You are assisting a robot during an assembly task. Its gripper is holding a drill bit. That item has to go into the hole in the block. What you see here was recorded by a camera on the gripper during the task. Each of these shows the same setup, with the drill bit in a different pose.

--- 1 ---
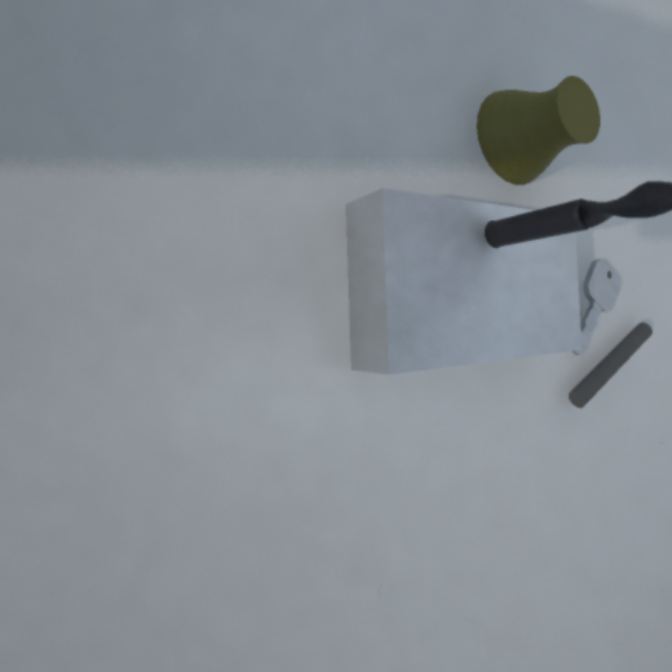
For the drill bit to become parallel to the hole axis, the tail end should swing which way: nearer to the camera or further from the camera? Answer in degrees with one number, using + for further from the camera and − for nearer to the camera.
0
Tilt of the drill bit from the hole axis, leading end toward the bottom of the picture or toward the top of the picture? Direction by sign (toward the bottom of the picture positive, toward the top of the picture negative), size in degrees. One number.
0
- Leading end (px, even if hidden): (496, 234)
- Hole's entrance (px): (495, 234)
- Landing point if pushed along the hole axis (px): (495, 234)

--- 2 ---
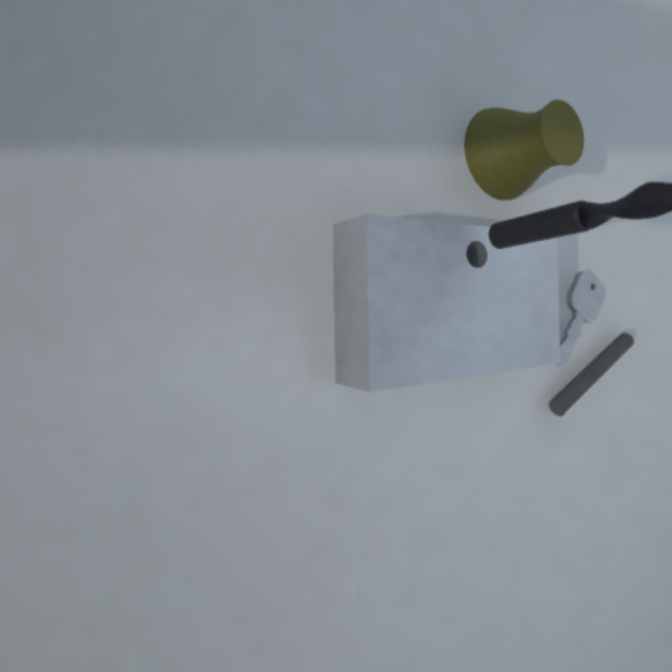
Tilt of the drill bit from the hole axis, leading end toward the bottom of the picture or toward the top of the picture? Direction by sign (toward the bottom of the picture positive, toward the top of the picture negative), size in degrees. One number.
3
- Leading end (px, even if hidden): (496, 236)
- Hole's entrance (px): (477, 254)
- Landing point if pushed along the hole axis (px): (477, 239)

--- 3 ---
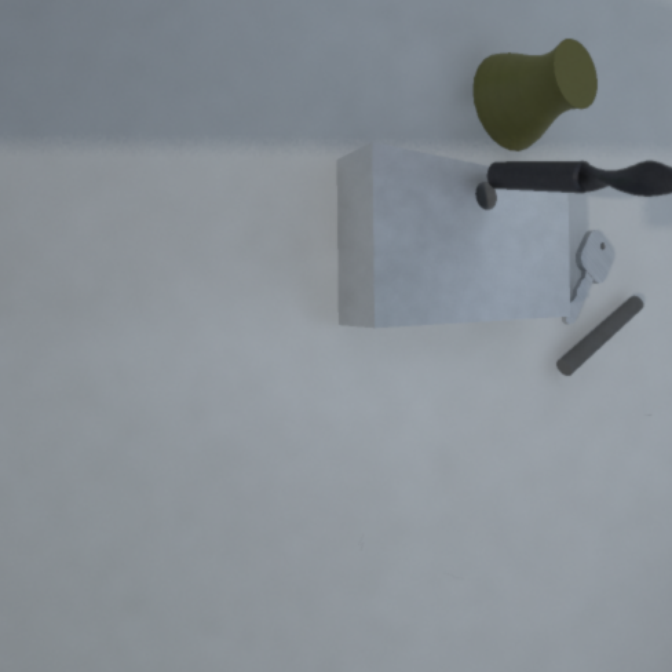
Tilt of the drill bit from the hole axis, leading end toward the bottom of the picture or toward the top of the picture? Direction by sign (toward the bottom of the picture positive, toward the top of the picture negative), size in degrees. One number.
-11
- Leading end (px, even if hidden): (495, 175)
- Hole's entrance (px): (486, 195)
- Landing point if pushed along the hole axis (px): (488, 177)

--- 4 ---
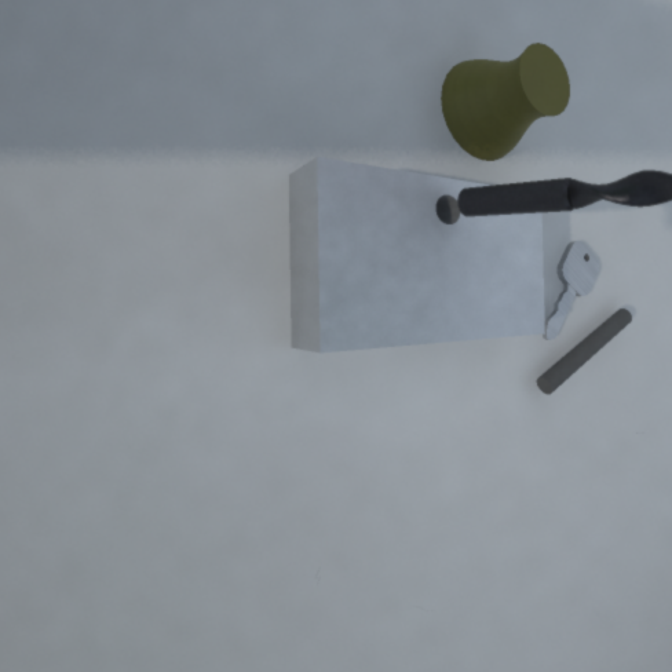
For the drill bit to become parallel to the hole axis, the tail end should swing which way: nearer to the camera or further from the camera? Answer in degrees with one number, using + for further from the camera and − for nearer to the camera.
-13
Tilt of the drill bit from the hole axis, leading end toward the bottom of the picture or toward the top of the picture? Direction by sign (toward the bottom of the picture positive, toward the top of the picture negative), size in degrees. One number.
-8
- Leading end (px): (464, 202)
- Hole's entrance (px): (448, 209)
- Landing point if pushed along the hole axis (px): (453, 205)

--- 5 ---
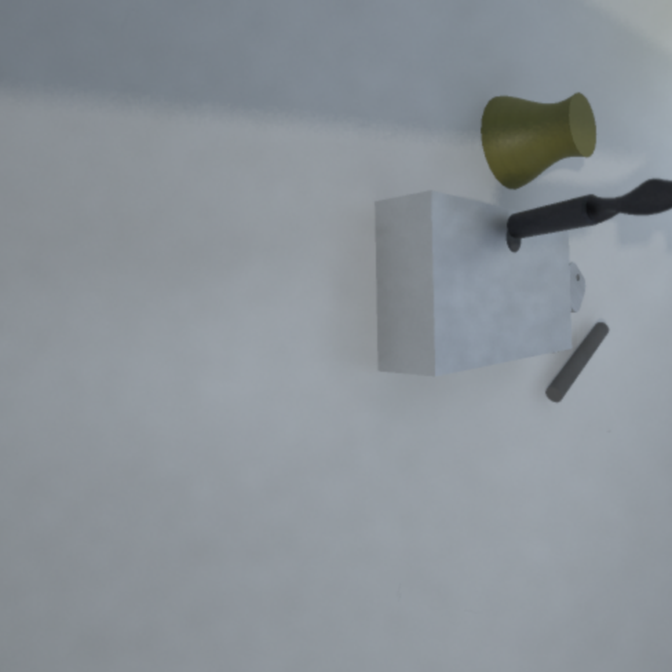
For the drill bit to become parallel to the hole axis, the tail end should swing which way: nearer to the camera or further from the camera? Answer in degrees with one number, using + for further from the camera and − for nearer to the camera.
20
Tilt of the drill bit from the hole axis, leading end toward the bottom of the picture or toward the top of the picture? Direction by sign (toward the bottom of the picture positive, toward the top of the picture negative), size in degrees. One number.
3
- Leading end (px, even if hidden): (515, 226)
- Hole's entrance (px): (513, 238)
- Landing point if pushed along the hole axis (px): (512, 226)

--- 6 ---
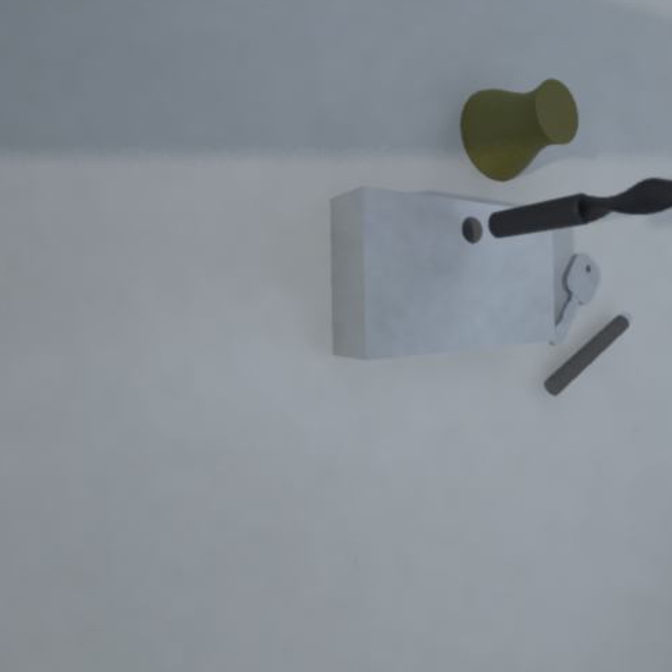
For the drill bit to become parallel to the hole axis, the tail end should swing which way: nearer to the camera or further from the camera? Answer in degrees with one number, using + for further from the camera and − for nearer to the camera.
0
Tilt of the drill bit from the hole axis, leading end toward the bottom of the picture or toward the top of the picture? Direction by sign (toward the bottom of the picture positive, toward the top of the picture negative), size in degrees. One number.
0
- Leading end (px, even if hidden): (496, 225)
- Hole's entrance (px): (472, 230)
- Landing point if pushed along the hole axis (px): (472, 230)

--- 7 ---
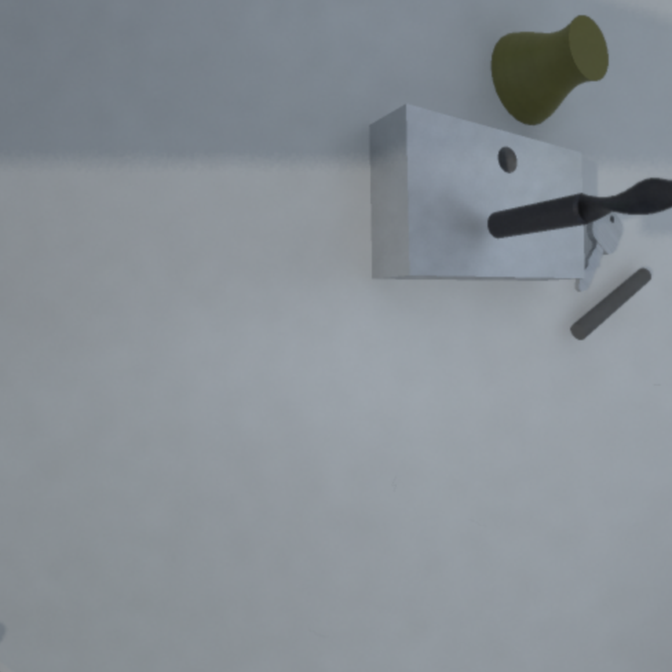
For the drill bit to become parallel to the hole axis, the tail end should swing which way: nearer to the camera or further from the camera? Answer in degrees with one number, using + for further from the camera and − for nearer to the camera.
0
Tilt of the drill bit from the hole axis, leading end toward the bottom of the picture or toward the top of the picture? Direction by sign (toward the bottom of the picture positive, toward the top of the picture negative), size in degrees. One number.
0
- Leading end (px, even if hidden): (495, 225)
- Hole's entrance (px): (507, 159)
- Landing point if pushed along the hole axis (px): (485, 227)

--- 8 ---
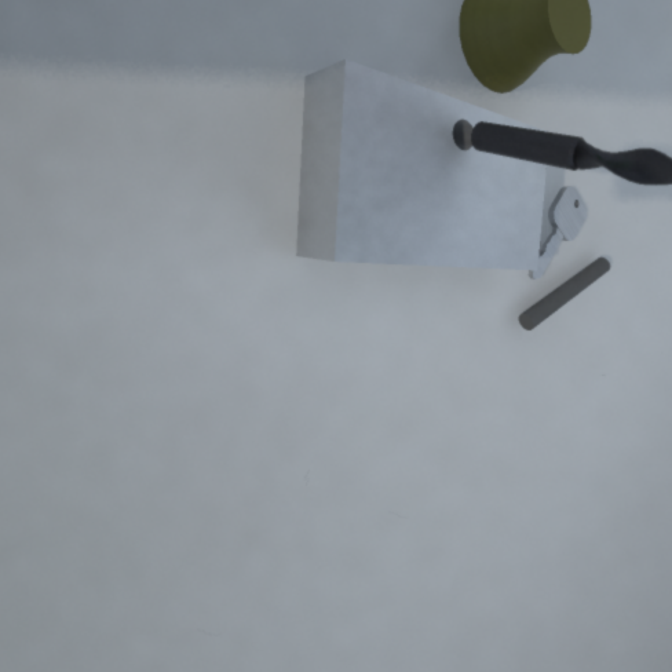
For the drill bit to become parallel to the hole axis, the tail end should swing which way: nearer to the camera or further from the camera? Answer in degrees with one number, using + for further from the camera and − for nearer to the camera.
-2
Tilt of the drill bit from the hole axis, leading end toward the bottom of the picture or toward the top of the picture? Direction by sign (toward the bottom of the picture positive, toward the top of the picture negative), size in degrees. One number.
-13
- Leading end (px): (478, 135)
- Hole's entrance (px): (463, 135)
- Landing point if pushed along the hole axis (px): (467, 137)
